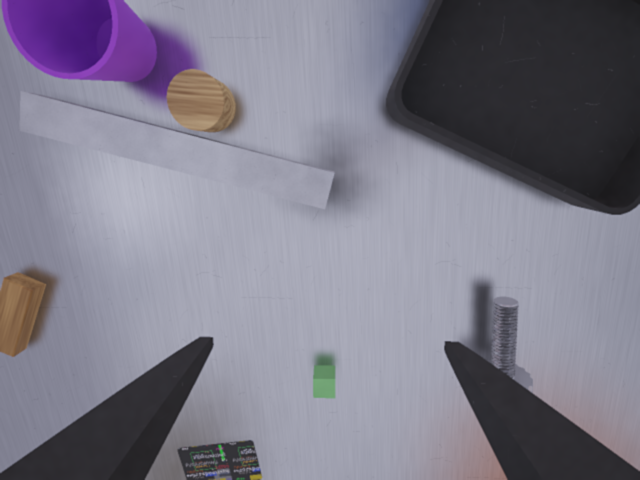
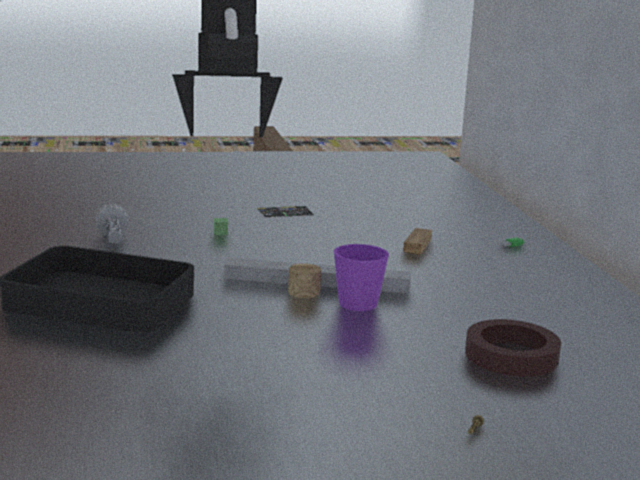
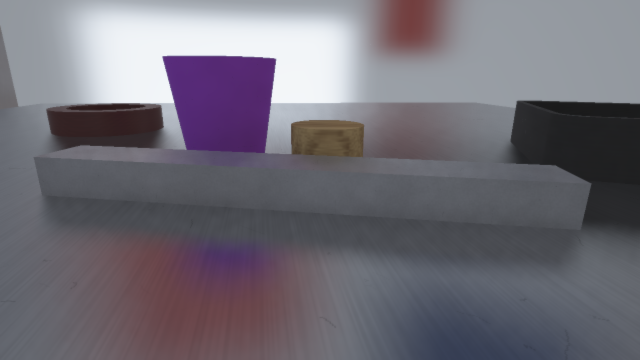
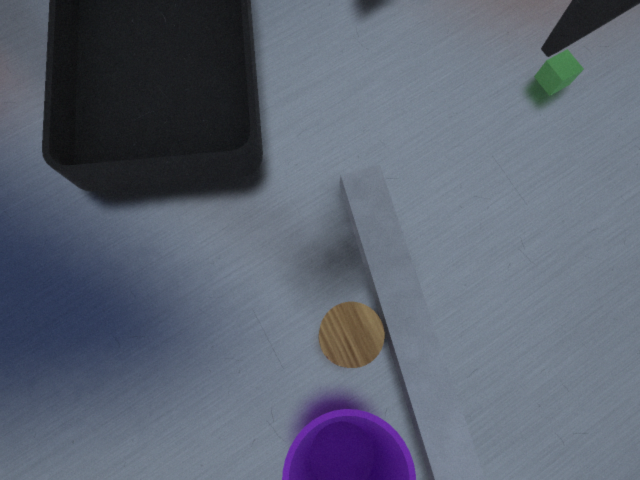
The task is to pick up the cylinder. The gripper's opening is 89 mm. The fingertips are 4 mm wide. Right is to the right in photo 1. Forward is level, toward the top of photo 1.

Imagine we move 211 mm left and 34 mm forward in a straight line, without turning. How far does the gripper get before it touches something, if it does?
All the way
